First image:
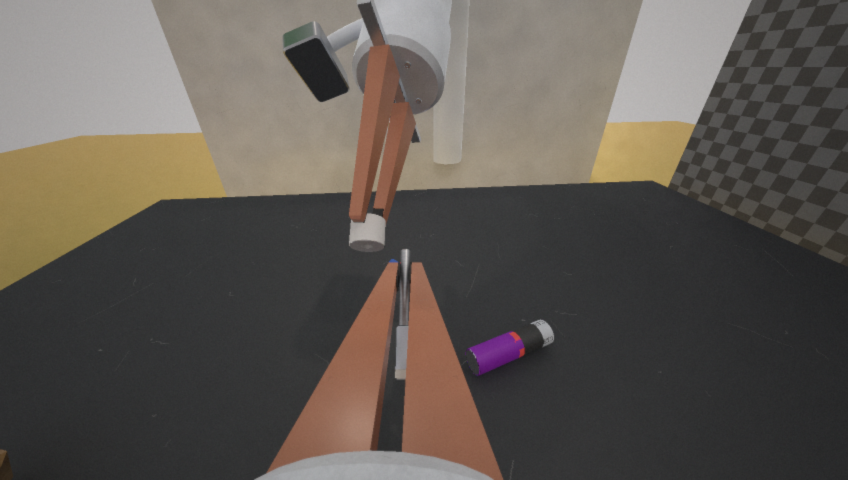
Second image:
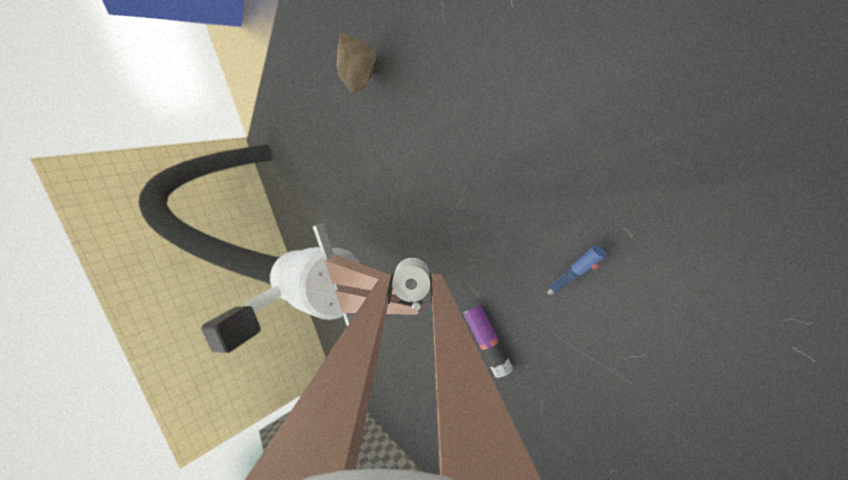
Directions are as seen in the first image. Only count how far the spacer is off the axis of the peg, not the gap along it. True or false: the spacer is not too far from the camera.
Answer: False

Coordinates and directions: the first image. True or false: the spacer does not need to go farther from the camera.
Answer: True

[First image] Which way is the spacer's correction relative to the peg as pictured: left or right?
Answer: Right
